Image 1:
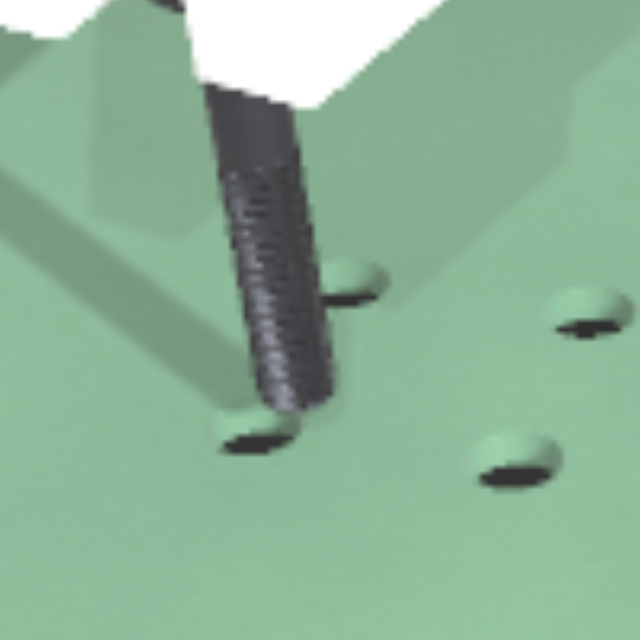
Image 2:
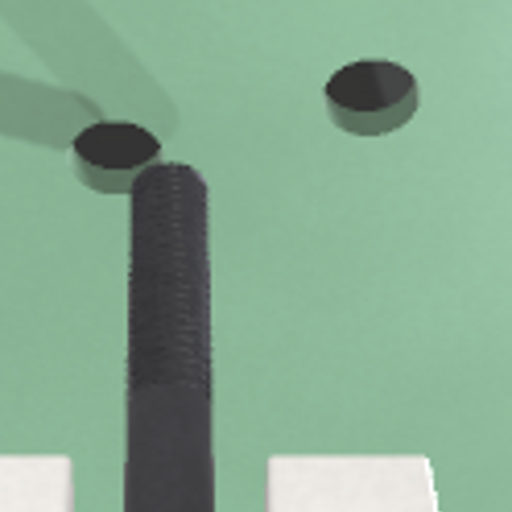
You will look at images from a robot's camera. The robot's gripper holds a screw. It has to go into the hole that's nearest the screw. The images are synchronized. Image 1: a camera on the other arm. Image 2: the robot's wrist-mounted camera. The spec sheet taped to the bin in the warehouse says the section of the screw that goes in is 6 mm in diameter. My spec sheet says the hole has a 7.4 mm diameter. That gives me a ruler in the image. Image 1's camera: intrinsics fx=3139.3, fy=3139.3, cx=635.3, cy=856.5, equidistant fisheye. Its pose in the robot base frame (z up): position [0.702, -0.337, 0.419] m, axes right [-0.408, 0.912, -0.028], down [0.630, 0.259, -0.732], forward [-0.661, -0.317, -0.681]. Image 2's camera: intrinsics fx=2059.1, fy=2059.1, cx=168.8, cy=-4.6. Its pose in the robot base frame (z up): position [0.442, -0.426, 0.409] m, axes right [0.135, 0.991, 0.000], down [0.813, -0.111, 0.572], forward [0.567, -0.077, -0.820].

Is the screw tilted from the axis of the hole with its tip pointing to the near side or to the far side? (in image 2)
Near side
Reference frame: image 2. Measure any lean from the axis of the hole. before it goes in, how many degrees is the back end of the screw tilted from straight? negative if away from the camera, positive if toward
-4.2°
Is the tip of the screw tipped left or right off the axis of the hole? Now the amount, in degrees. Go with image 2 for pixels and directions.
0.1° left
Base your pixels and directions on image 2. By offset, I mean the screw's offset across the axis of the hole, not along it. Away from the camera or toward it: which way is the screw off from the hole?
toward
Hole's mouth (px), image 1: [254, 426]
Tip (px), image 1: [298, 390]
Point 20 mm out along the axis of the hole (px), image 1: [226, 196]
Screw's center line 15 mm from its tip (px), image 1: [269, 223]
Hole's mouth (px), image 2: [115, 158]
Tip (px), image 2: [169, 188]
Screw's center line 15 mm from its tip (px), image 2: [169, 340]
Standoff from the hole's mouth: 4.3 mm
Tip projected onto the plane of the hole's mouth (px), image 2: [169, 152]
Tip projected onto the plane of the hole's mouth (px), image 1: [303, 438]
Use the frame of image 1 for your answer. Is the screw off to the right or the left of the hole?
It's off to the right.
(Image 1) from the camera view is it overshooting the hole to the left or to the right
to the right
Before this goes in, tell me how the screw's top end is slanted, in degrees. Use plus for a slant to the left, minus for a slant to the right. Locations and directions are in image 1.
+2.8°
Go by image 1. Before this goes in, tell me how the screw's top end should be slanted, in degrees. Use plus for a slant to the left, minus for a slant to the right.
-2.8°
